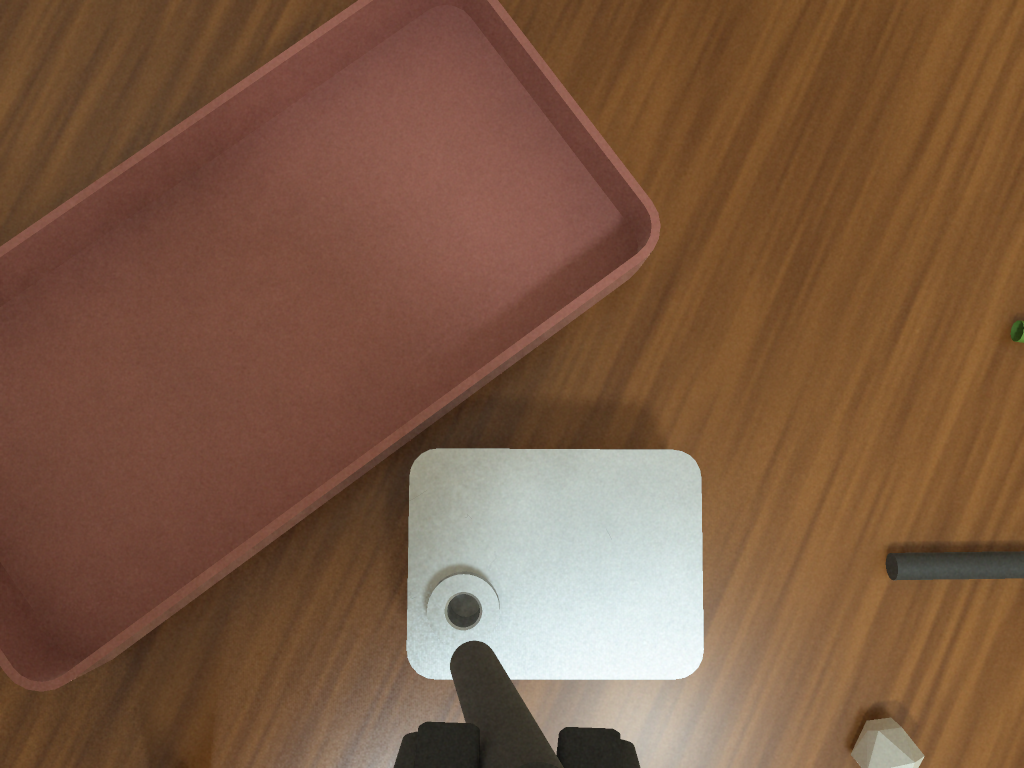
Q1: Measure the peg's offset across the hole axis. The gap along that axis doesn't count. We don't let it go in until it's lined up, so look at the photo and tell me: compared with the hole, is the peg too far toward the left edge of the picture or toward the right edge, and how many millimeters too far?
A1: Toward the right edge, 4.8 mm
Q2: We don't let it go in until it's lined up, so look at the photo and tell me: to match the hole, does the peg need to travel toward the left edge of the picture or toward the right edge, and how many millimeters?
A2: Toward the left edge, 4.8 mm
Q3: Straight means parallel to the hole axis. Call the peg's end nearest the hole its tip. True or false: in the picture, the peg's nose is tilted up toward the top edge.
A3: False
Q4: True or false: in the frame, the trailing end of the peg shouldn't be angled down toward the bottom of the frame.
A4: False
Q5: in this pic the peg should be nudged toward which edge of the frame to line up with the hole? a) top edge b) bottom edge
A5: b
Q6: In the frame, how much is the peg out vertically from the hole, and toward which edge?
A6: 4.5 mm, toward the top edge
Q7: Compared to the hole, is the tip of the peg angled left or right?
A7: Left.
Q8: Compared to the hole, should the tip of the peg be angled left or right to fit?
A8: Right.
